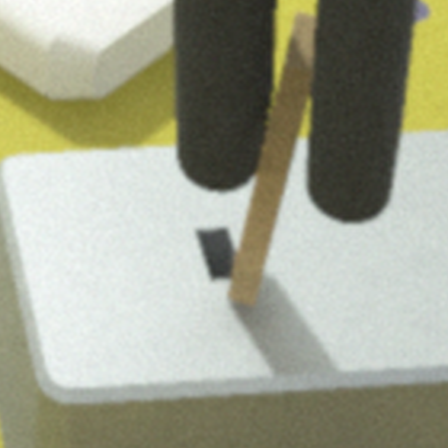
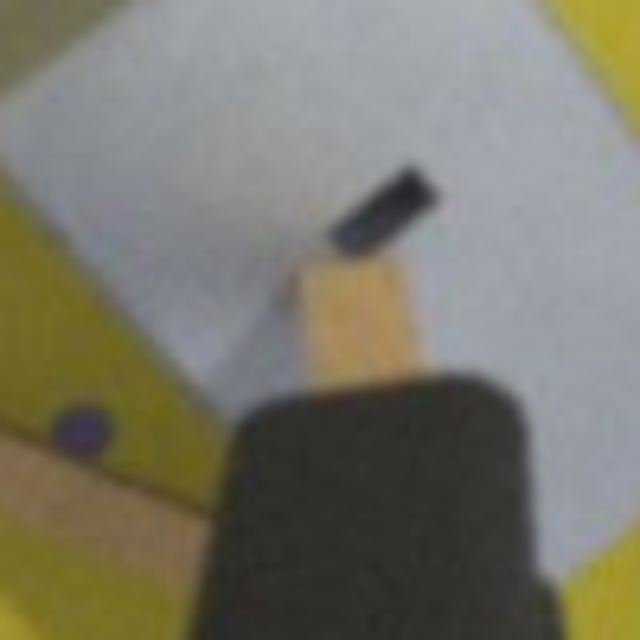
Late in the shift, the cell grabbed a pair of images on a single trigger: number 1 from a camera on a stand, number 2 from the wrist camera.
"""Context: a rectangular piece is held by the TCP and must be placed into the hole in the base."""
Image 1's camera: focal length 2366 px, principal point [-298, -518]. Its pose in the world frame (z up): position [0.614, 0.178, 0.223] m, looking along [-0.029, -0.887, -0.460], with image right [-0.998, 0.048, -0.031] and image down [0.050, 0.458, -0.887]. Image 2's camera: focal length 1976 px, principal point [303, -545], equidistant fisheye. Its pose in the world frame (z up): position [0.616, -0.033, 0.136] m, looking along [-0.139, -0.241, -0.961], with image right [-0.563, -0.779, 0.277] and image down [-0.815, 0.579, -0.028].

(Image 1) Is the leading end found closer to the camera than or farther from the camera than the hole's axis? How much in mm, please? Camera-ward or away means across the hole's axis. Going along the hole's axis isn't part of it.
closer, 4.1 mm
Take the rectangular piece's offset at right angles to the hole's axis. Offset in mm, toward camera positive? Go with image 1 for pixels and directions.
4.1 mm
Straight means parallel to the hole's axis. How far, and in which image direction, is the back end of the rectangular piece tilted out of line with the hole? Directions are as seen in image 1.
4° to the right
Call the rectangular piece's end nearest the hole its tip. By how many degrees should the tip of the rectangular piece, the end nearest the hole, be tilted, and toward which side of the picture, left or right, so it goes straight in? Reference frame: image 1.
4° to the right
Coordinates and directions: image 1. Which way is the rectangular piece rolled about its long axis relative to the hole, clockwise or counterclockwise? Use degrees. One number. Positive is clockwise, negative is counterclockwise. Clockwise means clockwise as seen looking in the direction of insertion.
24
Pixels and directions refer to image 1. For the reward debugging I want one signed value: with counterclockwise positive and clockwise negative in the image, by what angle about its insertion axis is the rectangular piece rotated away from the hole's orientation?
-24°
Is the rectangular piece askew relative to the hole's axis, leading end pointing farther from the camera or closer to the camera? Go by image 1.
farther
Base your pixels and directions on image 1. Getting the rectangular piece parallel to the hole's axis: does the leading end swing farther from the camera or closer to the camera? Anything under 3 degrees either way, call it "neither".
closer
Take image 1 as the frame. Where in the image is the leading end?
[246, 275]
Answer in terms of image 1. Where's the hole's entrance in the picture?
[219, 253]
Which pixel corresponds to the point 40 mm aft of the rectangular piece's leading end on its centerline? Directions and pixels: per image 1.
[293, 91]
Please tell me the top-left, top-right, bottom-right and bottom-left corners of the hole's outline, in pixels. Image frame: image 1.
[194, 229], [228, 227], [245, 278], [210, 281]
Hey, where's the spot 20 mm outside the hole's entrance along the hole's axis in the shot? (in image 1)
[230, 132]
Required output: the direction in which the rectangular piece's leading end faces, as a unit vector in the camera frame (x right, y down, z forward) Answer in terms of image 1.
[0.02, 0.74, 0.67]
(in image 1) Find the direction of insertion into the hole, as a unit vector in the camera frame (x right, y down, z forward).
[0.03, 0.89, 0.46]
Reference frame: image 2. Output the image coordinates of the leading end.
[353, 280]
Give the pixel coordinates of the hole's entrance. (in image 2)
[383, 216]
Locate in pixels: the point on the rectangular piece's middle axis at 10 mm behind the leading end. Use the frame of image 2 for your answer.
[365, 348]
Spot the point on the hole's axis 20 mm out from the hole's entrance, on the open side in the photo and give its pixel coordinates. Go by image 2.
[477, 311]
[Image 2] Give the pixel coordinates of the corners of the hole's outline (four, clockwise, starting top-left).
[323, 232], [412, 161], [443, 200], [355, 270]
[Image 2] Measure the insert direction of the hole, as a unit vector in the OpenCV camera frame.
[-0.28, 0.03, 0.96]
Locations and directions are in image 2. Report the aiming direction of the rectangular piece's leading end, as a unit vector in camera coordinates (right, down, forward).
[-0.07, -0.12, 0.99]
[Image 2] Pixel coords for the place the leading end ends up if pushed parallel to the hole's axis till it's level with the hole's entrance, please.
[348, 274]
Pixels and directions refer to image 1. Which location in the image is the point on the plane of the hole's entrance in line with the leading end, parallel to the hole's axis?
[245, 282]
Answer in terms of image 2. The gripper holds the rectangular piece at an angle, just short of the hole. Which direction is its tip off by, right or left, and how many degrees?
Right, 12 degrees
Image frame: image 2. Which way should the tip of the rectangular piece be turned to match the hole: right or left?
Left
